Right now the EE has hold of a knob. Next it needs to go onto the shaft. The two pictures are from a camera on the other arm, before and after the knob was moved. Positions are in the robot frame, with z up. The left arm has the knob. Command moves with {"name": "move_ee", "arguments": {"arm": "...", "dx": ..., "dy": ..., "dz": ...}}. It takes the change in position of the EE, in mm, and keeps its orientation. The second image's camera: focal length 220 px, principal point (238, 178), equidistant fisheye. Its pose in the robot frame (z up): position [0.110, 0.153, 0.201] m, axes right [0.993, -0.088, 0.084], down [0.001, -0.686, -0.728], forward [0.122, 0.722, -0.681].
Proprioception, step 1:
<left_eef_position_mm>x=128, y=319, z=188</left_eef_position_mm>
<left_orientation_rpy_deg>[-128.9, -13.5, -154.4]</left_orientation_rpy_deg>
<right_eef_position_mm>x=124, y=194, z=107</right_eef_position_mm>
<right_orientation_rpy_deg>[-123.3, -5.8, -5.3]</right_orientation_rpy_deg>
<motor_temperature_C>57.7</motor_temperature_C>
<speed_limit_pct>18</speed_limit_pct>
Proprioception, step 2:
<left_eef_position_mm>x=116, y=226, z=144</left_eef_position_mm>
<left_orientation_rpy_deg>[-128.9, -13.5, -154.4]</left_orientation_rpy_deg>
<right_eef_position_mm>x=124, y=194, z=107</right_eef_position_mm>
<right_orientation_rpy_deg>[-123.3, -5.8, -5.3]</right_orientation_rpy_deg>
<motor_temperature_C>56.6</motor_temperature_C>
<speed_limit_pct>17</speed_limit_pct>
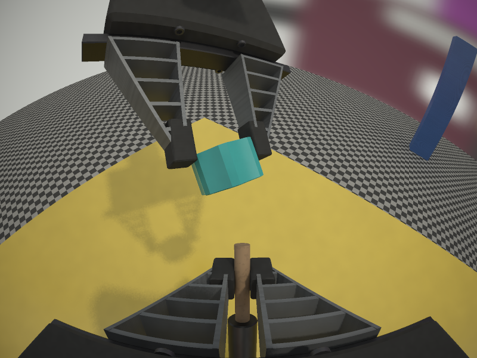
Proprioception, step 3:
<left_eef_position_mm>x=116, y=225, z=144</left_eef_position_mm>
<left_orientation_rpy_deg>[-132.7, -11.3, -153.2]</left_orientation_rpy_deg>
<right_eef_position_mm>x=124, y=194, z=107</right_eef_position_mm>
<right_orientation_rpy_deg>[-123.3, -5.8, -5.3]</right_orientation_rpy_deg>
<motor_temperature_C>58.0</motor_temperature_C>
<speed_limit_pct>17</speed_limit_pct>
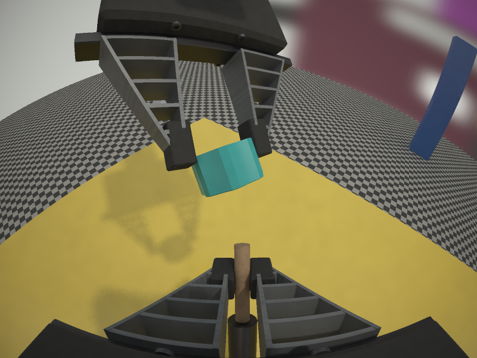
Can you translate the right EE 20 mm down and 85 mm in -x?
{"name": "move_ee", "arguments": {"arm": "right", "dx": -85, "dy": 0, "dz": -20}}
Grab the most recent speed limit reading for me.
17%
